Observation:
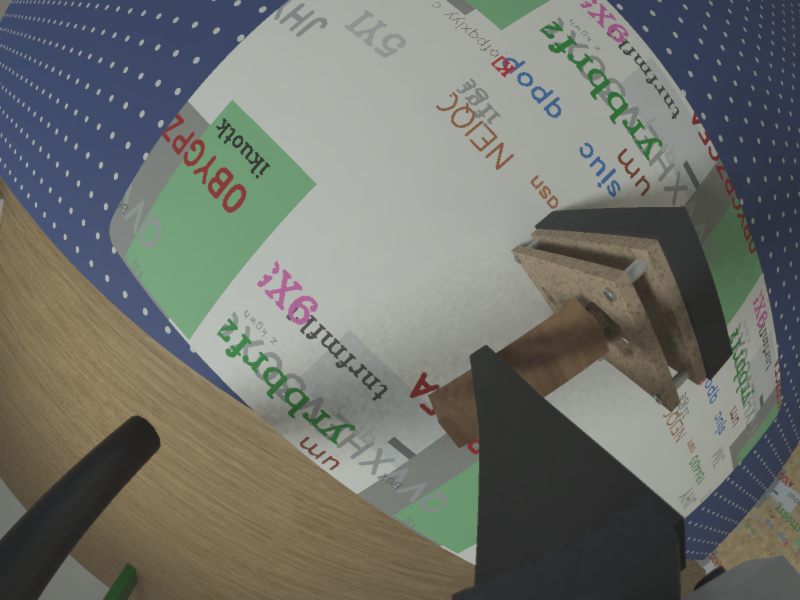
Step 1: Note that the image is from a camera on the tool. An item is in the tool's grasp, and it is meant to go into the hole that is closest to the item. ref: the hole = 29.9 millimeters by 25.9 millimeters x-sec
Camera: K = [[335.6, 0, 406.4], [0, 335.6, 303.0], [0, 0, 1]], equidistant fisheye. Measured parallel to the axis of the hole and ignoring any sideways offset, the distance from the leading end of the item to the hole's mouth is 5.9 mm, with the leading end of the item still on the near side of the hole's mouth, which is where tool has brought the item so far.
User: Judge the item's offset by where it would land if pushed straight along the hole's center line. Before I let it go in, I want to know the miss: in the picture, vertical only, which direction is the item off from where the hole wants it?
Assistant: Up
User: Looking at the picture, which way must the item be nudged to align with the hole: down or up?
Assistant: Down
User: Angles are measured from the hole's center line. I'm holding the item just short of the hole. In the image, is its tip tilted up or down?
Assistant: Down
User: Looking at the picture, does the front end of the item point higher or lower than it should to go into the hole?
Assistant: lower
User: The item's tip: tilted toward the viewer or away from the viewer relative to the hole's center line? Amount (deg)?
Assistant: 3 deg away
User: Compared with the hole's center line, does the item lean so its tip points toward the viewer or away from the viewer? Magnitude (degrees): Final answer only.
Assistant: 3 deg away
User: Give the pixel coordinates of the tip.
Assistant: (588, 327)
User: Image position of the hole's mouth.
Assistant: (608, 330)
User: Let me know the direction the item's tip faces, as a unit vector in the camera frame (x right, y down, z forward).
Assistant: [0.82, -0.55, -0.13]
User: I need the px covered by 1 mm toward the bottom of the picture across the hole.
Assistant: 2.4
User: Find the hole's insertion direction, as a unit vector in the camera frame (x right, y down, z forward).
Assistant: [0.77, -0.62, -0.15]
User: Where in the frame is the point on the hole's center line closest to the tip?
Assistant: (598, 339)
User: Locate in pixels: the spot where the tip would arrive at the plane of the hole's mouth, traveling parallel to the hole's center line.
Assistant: (598, 317)
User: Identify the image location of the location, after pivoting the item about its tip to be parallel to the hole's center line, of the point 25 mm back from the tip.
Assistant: (541, 366)
